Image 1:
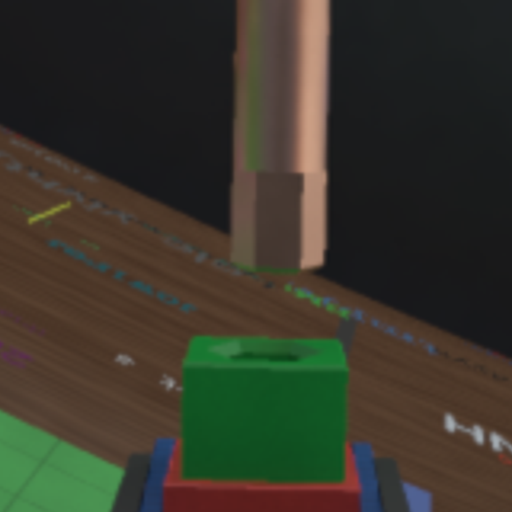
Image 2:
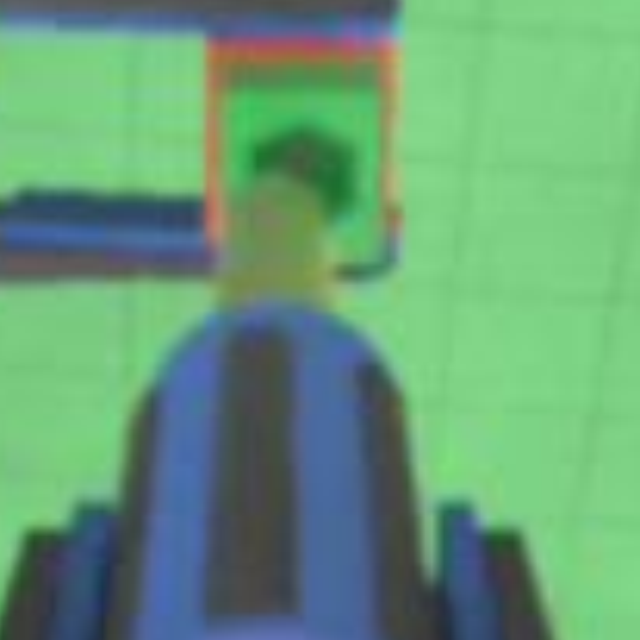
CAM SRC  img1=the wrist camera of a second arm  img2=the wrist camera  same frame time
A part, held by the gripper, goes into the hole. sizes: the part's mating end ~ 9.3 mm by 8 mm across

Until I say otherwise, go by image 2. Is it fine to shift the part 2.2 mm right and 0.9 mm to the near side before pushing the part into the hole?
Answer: Yes. It's already straight, so go ahead.
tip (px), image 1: (277, 268)
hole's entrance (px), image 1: (265, 350)
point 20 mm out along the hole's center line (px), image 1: (270, 157)
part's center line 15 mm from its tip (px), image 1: (280, 119)
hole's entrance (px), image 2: (299, 178)
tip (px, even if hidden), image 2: (274, 218)
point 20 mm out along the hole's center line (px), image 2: (301, 246)
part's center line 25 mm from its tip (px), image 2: (273, 314)
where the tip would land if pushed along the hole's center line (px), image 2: (274, 188)
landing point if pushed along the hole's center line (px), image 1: (275, 354)
